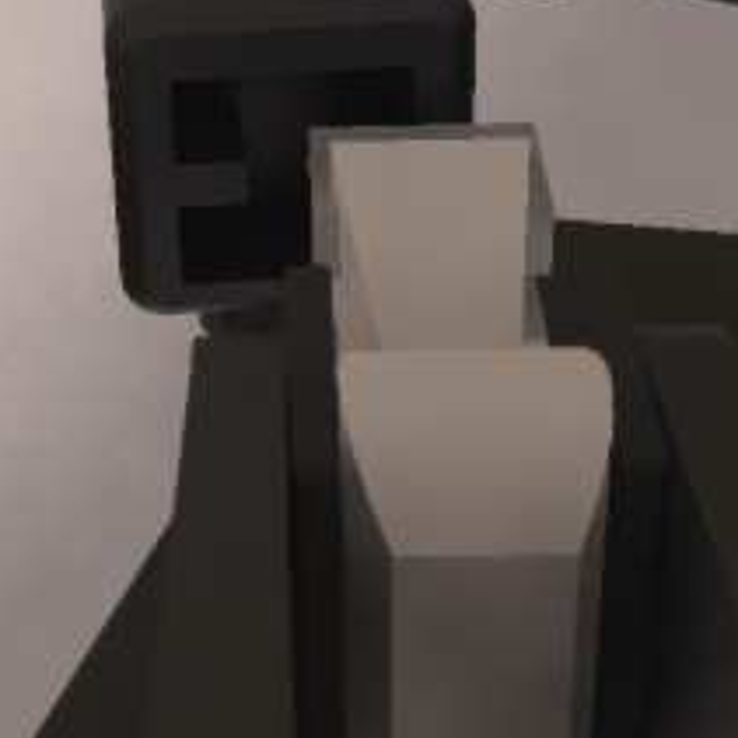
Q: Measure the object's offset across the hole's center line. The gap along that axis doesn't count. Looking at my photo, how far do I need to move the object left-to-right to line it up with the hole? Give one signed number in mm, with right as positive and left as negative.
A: -7 mm

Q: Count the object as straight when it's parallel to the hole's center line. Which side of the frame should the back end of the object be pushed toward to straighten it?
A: Right

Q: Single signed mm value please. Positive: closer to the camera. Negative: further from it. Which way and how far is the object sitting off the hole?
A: -4

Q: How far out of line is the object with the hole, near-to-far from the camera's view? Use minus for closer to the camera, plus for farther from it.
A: +4 mm

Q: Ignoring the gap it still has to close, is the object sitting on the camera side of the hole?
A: No
